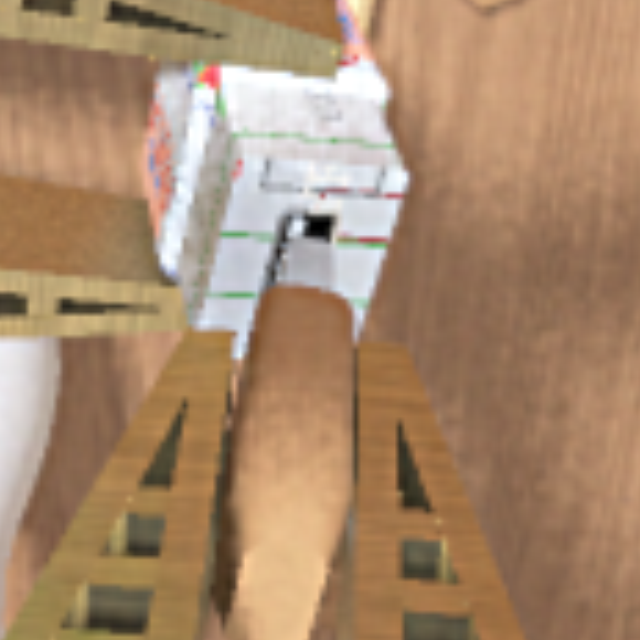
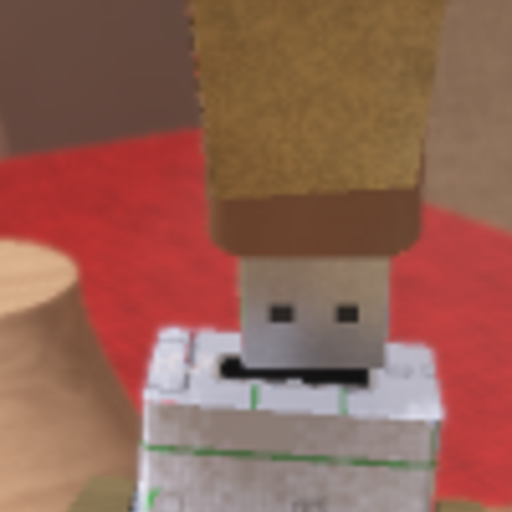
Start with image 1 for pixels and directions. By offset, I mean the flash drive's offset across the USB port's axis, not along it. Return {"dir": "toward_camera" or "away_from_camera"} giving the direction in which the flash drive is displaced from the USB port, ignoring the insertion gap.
{"dir": "away_from_camera"}

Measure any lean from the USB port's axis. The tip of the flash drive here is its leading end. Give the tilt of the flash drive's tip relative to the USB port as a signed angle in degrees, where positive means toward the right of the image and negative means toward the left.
+11°

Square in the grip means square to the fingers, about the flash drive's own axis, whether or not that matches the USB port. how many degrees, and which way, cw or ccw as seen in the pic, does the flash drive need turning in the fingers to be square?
7° ccw

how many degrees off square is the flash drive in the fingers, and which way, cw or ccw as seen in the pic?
7° cw

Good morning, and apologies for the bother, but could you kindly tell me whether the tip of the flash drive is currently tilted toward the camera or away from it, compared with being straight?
Away

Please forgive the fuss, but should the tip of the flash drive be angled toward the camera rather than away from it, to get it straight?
Yes
